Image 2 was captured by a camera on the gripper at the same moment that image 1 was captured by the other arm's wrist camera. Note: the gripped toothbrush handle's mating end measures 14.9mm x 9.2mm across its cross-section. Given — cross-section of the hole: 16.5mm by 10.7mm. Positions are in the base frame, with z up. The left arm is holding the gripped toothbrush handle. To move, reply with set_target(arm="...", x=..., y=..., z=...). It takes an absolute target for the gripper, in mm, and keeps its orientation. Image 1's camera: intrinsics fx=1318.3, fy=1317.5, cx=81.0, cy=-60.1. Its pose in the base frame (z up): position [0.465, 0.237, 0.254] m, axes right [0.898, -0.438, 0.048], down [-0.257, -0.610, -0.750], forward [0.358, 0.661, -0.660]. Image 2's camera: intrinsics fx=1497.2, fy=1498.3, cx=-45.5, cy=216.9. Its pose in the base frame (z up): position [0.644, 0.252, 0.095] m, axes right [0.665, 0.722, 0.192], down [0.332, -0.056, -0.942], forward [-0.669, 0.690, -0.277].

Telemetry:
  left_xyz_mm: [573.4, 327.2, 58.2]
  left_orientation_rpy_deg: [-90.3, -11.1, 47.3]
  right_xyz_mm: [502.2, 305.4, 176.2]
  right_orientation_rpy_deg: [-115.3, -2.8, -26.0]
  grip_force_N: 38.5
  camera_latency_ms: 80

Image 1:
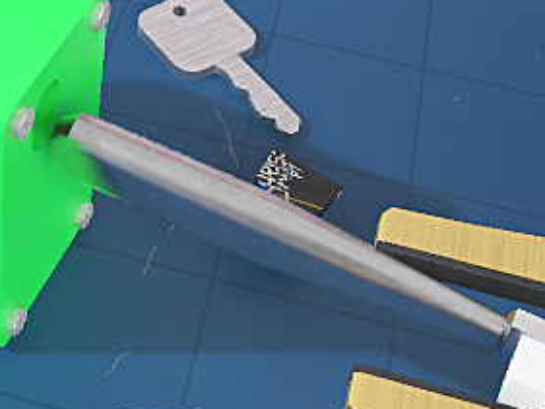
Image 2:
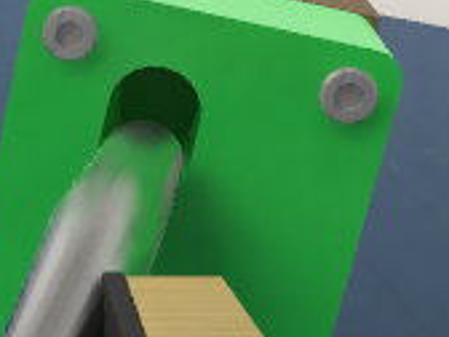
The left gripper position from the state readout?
[573.4, 327.2, 58.2]
